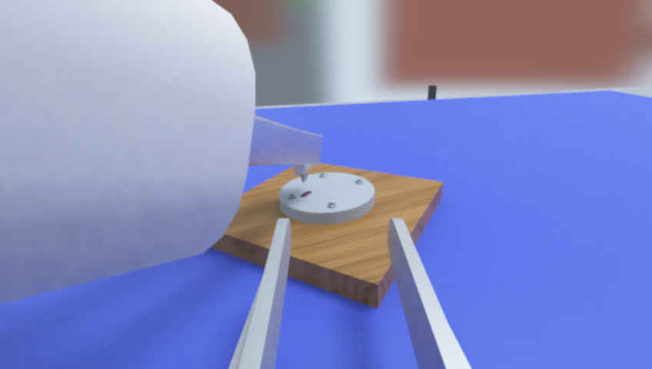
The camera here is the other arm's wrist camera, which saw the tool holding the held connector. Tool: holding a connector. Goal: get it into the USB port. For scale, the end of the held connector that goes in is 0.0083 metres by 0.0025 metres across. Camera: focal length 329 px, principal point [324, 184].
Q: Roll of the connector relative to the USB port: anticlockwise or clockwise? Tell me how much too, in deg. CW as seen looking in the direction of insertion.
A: Hard to tell from this view: somewhere between 16 degrees clockwise and 22 degrees anticlockwise. I'd look again from closer, or from another side.
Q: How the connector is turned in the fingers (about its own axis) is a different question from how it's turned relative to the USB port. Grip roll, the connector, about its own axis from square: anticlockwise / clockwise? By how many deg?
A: Can't tell exactly from this view: probably between 5 degrees anticlockwise and 43 degrees anticlockwise. A closer look or another angle would help.
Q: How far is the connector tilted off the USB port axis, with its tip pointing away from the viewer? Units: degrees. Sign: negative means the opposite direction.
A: +3
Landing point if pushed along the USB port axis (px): [306, 191]
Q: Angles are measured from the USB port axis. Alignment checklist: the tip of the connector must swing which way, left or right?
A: left
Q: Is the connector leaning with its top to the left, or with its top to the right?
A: Top to the left
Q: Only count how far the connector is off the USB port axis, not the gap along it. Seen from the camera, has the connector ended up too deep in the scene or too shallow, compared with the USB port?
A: Too deep
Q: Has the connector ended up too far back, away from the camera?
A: Yes
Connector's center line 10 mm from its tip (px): [302, 166]
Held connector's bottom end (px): [305, 179]
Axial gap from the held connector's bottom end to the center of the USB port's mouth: 9.1 mm
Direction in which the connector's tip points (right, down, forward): [0.14, 0.88, 0.46]
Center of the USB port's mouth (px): [306, 194]
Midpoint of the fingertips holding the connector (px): [302, 147]
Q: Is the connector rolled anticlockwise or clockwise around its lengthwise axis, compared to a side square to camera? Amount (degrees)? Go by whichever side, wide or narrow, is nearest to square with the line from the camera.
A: Hard to tell from this view: probably between 30 degrees clockwise and 8 degrees anticlockwise. I'd look again from closer, or from another side.
